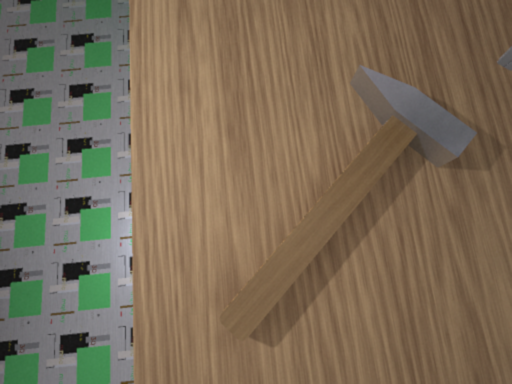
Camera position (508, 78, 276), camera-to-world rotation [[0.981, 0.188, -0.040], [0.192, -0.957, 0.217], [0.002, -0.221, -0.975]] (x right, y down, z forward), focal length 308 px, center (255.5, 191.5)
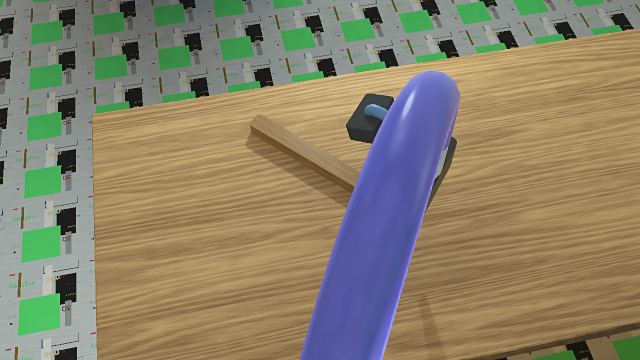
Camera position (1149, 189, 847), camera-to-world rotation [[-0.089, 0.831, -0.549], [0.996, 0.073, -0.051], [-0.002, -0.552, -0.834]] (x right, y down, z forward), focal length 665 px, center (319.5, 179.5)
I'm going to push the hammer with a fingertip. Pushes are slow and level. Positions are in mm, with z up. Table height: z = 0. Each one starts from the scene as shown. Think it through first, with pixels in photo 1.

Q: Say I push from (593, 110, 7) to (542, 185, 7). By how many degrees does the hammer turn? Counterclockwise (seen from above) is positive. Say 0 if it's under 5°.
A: Center of mass: (403, 130)
Path: (358, 244) to (314, 152)
Looking along the push, its line passes 82 mm left of the center of mass.
Pushing on the left turns it clockwise.
Answer: -38

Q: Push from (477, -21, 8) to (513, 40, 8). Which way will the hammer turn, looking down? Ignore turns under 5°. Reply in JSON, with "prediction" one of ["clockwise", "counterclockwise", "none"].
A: Center of mass: (403, 130)
Path: (191, 381) to (251, 309)
The line of the push goes through the center of mass.
That leaves almost no lever to turn it.
Answer: {"prediction": "none"}

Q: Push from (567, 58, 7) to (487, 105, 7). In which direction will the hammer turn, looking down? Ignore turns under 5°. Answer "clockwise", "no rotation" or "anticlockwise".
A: Center of mass: (403, 130)
Path: (320, 300) to (237, 226)
Looking along the push, its line passes 165 mm left of the center of mass.
Pushing on the left turns it clockwise.
Answer: clockwise

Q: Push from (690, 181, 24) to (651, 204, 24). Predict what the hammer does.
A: Center of mass: (403, 130)
Path: (489, 181) to (444, 148)
Looking along the push, its line passes 4 mm right of the center of mass.
That leaves almost no lever to turn it.
Answer: It slides along with almost no turn.
